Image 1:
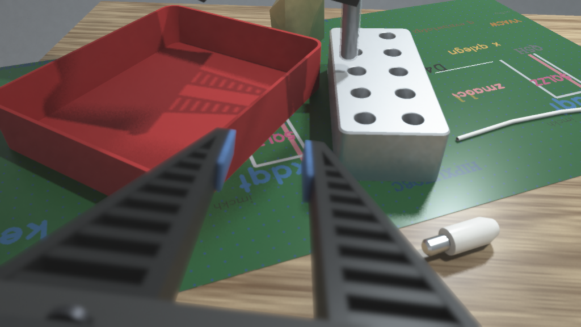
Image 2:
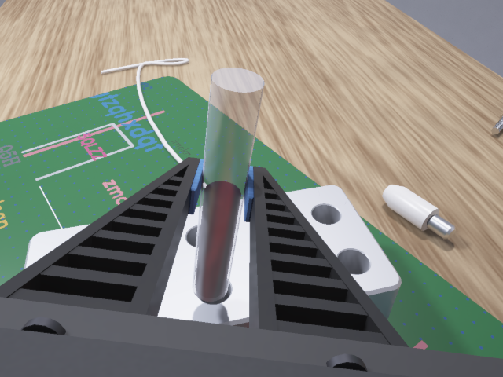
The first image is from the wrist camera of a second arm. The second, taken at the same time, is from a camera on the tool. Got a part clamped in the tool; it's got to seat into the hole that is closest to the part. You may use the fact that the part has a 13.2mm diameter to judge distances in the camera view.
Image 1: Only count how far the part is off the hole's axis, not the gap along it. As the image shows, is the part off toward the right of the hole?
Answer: No
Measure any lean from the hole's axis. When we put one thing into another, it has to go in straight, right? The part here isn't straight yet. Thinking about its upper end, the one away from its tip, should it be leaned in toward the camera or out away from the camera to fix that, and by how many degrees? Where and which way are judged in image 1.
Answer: Out away from the camera, 8 degrees.
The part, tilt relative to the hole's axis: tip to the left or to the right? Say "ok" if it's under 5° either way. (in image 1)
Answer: ok
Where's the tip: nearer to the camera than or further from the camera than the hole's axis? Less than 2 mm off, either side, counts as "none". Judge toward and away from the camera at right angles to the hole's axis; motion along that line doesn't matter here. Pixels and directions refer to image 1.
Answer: none
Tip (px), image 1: (348, 56)
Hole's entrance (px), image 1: (356, 70)
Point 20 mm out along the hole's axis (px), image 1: (359, 45)
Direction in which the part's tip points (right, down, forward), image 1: [0.04, 0.68, 0.73]
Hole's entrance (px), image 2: (214, 289)
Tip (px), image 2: (209, 288)
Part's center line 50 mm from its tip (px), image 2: (223, 185)
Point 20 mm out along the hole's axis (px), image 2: (211, 255)
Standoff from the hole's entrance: 10.1 mm
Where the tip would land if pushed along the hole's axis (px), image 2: (211, 304)
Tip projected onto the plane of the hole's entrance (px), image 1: (347, 69)
